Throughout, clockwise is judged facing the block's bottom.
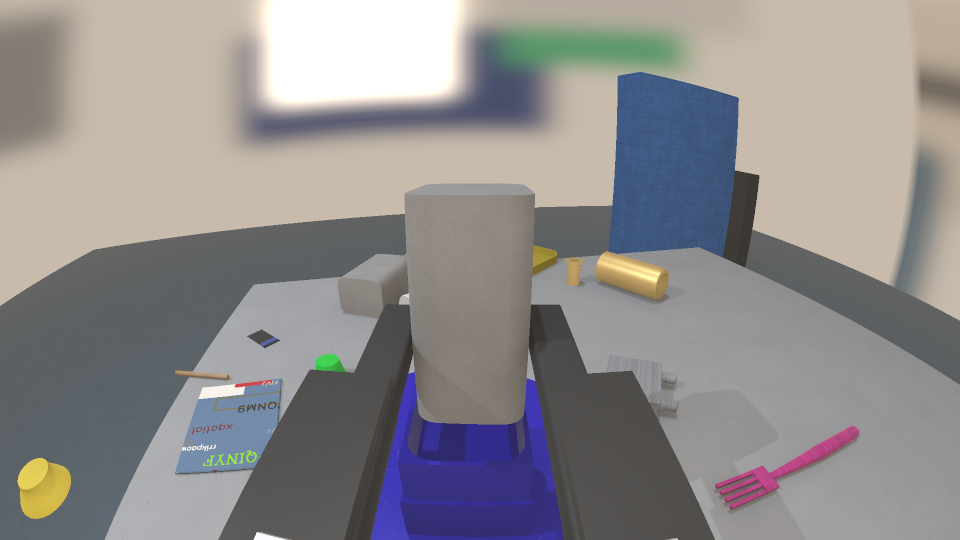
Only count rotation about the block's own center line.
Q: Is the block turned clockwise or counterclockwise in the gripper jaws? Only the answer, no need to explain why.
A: Counterclockwise
